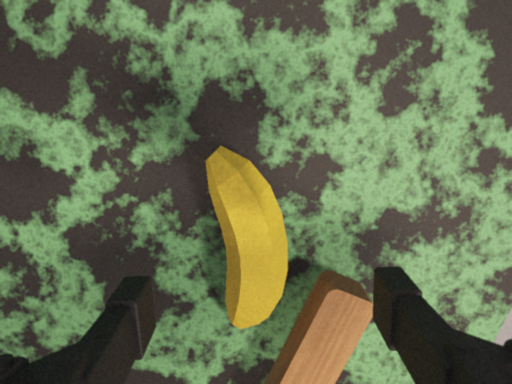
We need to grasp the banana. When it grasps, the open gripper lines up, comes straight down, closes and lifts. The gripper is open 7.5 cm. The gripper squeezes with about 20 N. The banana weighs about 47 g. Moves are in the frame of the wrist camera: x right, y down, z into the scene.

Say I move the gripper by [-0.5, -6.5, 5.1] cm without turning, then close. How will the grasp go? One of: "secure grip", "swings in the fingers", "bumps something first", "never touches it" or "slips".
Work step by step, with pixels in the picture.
Open fingertips: [172, 134] and [330, 128]
Their height above the table: 1.5 cm
Way in: clear.
Between the pads: nothing. They close 0.5 cm to the side of it.
Answer: never touches it

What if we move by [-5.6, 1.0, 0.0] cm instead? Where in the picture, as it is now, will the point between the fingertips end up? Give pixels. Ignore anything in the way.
[99, 327]

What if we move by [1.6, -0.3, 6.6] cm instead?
[291, 257]

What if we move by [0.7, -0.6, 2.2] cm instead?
[279, 267]

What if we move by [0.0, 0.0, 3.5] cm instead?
[261, 275]

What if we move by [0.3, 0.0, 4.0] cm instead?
[269, 273]

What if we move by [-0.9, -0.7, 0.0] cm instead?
[237, 276]

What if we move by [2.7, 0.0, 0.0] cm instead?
[343, 298]

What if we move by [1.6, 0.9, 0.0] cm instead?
[309, 323]
